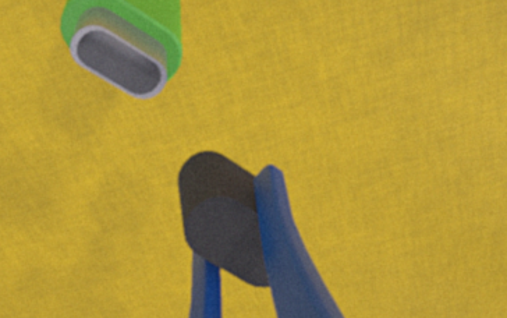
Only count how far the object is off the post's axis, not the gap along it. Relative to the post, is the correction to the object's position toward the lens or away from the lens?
Toward the lens
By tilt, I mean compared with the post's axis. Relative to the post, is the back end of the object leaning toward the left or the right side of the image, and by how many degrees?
Toward the right side, 2.4 degrees
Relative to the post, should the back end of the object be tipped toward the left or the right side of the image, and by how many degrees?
Toward the left side, 2.4 degrees
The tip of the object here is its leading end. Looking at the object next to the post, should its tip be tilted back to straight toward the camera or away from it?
Its tip should be tilted back toward the camera.
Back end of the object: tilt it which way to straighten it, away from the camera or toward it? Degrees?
Away from the camera, 15.4°
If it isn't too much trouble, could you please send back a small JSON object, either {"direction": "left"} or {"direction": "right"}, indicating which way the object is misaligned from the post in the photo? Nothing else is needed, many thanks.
{"direction": "right"}
